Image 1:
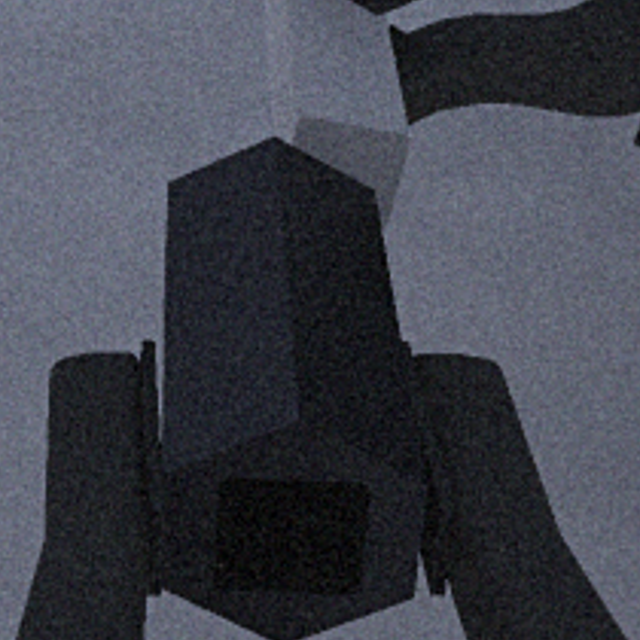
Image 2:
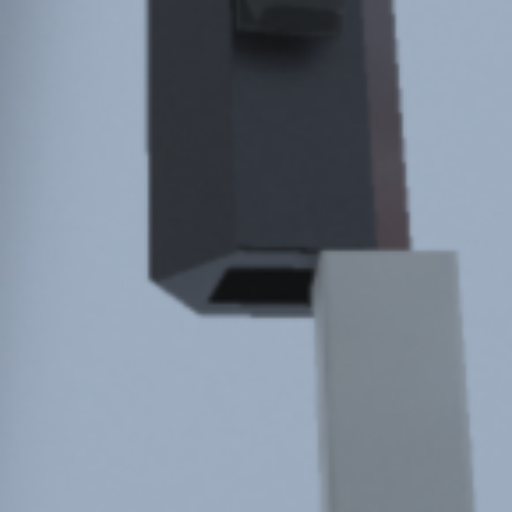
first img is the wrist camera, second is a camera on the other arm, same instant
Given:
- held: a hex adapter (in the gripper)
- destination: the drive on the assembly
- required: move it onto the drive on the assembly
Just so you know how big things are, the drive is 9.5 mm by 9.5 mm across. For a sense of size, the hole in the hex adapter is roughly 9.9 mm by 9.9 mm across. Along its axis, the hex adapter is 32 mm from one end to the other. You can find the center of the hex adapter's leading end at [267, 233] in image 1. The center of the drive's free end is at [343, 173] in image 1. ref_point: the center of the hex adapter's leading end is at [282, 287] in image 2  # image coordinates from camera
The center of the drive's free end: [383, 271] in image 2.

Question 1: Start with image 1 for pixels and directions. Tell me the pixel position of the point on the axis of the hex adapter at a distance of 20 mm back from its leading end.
[280, 405]
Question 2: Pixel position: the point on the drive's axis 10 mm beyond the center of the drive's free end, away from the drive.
[352, 248]
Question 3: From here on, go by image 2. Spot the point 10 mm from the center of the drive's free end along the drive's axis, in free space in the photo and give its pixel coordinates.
[376, 139]
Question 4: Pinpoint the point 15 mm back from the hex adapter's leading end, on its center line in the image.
[275, 96]
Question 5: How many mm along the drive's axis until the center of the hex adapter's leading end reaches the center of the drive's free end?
0.4 mm
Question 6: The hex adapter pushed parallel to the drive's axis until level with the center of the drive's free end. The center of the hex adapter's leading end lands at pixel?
[282, 292]
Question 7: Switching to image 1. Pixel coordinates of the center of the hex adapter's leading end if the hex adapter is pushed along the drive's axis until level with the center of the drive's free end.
[267, 230]
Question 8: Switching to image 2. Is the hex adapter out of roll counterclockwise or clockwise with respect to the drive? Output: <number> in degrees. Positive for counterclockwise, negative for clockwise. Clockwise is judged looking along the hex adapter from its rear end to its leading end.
9
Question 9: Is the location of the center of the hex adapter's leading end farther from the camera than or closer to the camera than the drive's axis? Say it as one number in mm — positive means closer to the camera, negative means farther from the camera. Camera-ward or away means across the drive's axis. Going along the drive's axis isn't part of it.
-4.4
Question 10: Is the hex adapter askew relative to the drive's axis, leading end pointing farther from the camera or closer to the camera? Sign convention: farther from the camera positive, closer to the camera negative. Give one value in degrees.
1
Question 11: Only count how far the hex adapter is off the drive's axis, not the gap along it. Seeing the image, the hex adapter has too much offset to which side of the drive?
The left
